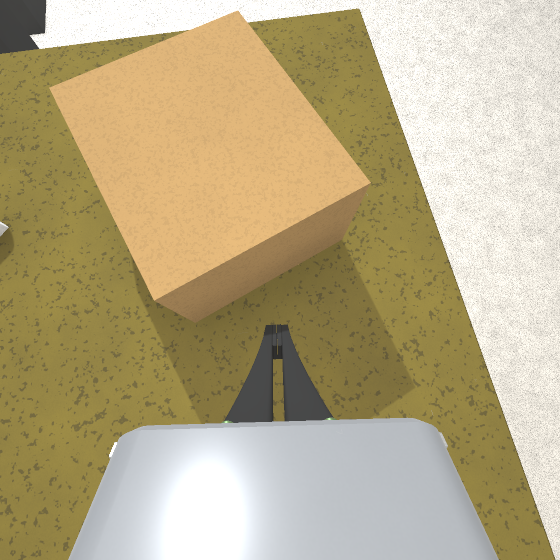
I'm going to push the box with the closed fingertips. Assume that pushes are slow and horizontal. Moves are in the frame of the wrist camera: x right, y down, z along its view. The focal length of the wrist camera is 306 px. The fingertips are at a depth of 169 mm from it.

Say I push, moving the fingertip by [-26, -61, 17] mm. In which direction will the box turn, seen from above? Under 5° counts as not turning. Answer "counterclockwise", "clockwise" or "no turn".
no turn
